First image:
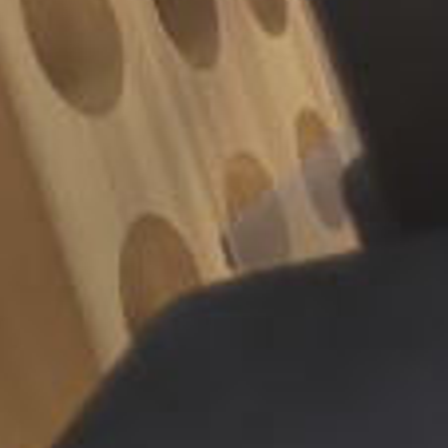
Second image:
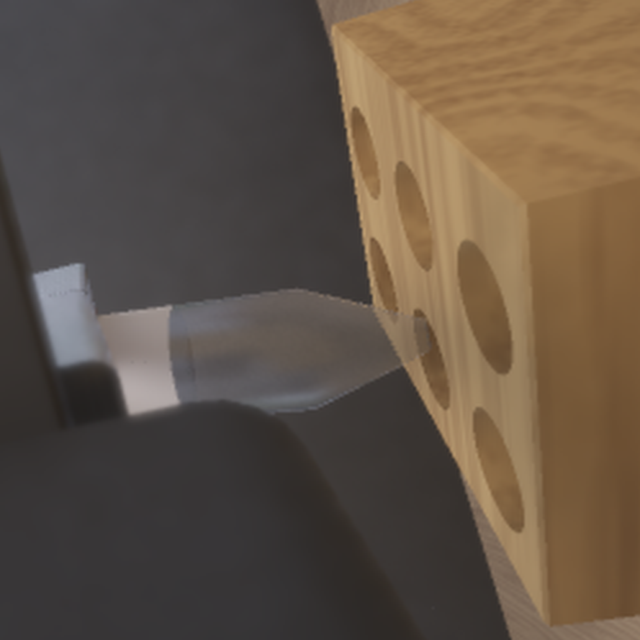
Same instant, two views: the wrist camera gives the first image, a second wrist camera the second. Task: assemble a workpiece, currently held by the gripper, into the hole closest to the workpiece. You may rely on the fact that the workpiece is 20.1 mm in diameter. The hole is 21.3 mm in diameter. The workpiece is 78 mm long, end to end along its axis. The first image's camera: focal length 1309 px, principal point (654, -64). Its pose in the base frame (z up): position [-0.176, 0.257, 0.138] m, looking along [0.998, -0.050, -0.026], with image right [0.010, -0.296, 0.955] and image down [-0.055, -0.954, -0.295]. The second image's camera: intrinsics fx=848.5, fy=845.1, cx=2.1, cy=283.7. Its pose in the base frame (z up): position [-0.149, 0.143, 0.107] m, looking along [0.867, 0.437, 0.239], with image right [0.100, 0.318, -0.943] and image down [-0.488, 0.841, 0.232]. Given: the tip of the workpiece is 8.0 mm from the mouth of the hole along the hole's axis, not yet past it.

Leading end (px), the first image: (228, 252)
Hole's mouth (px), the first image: (168, 305)
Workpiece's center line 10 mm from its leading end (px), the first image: (314, 223)
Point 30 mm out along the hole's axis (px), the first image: (420, 228)
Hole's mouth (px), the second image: (483, 306)
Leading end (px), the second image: (427, 334)
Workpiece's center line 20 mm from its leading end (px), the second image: (294, 349)
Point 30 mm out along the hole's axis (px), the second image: (281, 348)
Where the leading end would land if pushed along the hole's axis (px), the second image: (482, 323)
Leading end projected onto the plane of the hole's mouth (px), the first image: (161, 272)
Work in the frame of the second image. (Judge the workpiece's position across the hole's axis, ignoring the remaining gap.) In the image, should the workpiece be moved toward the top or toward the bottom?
Top
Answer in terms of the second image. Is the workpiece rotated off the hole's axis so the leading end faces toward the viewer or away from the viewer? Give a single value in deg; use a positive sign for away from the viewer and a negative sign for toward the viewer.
-8.0
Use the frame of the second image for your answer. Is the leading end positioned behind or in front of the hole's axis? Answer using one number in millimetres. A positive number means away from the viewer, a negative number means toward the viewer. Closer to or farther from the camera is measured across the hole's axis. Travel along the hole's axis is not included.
+3
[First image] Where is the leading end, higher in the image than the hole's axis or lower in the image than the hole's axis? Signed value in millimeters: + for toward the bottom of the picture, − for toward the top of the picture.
-4
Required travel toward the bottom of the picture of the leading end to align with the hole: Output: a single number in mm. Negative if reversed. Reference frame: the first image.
+4
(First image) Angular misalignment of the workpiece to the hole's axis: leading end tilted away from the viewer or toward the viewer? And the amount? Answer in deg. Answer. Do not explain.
9.6° toward
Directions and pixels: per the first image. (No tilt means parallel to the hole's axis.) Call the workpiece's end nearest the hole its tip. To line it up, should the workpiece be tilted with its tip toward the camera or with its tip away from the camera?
Tilt it 9.6° with its tip away from the camera.
